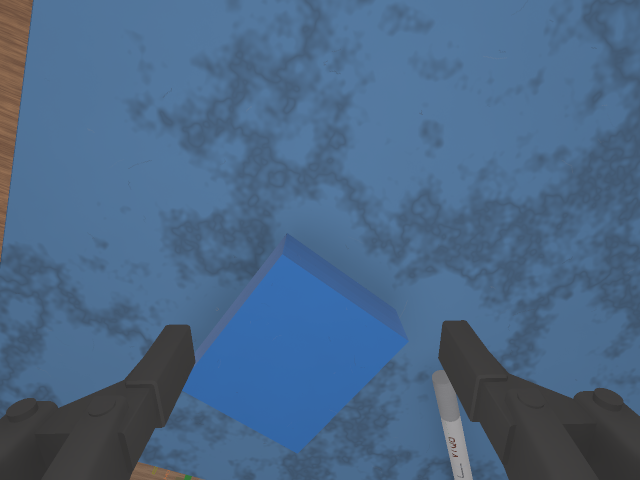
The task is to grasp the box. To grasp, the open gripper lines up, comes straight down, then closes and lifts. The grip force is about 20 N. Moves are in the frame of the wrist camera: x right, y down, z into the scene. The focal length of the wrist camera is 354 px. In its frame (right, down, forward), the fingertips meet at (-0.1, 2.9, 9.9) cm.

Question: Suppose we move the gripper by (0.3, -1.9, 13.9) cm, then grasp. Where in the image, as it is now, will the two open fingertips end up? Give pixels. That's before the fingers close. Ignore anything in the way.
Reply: (272, 254) and (374, 253)

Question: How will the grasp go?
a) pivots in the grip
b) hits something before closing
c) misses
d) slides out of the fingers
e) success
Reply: b
